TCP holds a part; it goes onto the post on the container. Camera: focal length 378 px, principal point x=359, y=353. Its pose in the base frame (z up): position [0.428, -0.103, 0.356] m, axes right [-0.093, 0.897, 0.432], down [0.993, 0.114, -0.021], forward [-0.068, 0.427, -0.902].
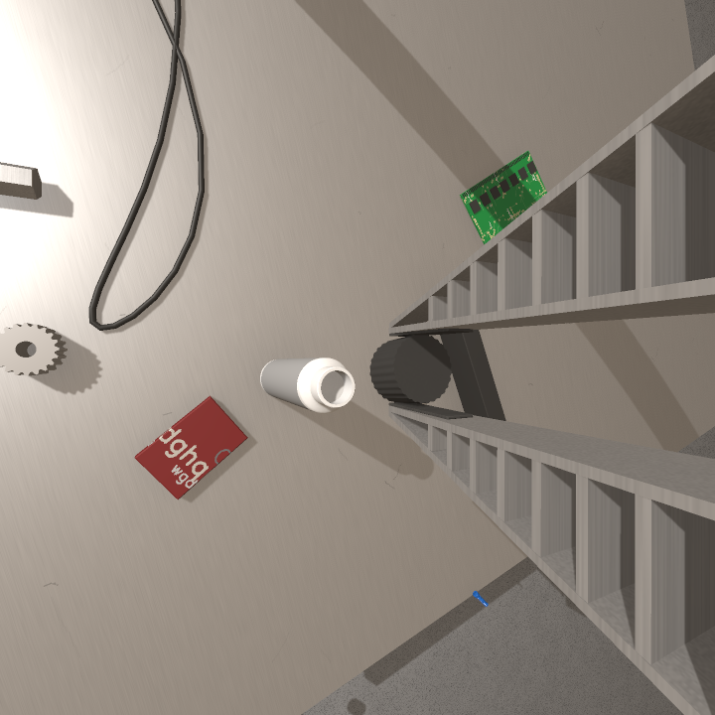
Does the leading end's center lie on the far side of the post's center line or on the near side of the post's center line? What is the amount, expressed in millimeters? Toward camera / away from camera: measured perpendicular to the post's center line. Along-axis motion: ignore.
far side, 11.4 mm
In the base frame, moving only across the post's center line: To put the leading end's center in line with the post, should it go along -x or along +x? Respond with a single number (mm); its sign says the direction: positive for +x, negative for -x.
8.6
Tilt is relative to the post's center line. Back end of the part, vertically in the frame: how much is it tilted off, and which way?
4°, up
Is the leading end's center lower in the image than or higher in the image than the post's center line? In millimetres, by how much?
higher, 8.6 mm
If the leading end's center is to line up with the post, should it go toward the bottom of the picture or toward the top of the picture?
down
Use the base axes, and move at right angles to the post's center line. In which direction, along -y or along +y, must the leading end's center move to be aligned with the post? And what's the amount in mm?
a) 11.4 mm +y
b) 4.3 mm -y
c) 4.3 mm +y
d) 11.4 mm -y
d
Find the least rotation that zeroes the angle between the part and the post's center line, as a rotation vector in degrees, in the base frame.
[0, 4, 0]
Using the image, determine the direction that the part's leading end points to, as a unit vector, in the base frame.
[0.08, 0.01, -1.00]
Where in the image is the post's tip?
x=336, y=387
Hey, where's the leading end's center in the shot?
x=397, y=371
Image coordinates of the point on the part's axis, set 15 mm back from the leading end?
x=421, y=368
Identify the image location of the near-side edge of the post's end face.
x=317, y=385
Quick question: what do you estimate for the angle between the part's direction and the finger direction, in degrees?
6°
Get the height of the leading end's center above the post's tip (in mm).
28.4 mm
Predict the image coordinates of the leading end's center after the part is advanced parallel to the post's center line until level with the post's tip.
x=363, y=369
